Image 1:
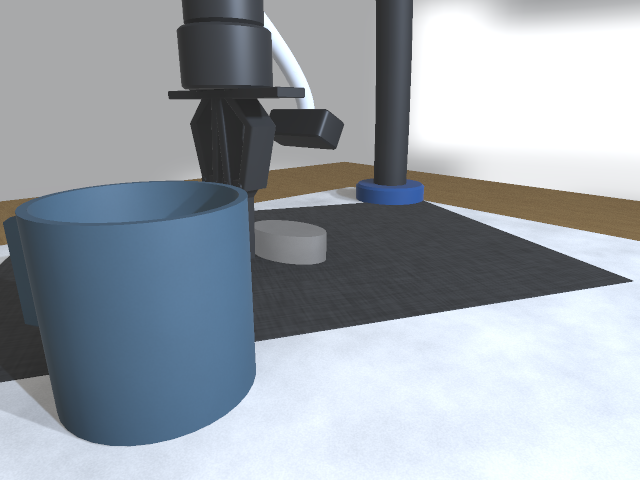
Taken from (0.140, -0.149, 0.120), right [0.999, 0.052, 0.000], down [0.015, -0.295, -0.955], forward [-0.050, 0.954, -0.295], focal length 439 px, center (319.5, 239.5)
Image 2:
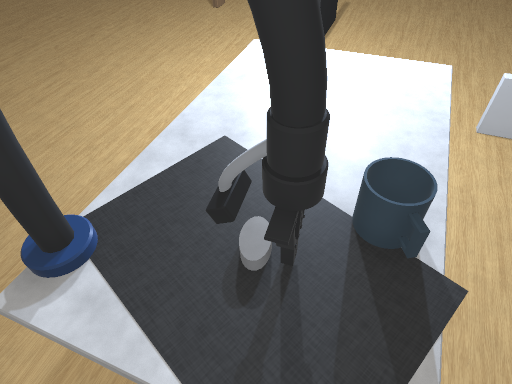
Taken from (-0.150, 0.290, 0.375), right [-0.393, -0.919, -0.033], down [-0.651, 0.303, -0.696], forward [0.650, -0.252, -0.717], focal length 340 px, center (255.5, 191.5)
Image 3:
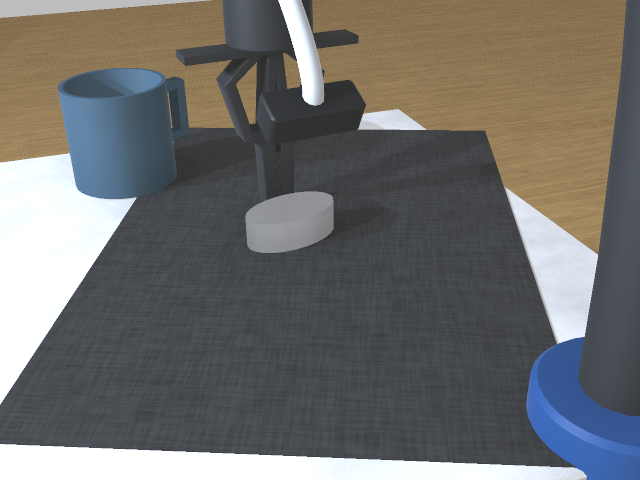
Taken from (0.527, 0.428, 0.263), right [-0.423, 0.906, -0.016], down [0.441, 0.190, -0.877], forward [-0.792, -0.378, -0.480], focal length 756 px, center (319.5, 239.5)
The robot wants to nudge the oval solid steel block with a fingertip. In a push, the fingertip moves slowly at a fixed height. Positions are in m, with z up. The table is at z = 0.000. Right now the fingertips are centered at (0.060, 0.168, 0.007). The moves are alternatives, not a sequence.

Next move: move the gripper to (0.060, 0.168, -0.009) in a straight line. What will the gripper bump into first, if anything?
The table

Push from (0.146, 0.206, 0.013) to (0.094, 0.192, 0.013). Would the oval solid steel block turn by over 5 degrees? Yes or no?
Yes

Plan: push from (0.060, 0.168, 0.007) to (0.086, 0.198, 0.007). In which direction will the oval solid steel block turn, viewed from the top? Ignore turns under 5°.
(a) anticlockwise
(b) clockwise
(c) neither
b

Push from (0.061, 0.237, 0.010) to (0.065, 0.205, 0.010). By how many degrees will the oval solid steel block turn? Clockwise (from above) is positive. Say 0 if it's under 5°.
-28

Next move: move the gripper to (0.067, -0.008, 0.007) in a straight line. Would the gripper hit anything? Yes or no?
Yes

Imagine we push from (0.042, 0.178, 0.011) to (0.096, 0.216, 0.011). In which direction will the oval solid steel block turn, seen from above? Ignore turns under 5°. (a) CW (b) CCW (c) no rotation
a

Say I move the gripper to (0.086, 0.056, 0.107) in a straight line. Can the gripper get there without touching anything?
Yes.

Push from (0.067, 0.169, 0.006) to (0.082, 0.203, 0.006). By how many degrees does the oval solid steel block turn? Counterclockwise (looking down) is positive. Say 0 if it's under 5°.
-20

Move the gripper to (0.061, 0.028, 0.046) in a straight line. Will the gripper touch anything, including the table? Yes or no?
Yes

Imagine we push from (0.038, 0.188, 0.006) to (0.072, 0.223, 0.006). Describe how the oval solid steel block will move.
It slides, and turns clockwise by about 35° (seen from above).
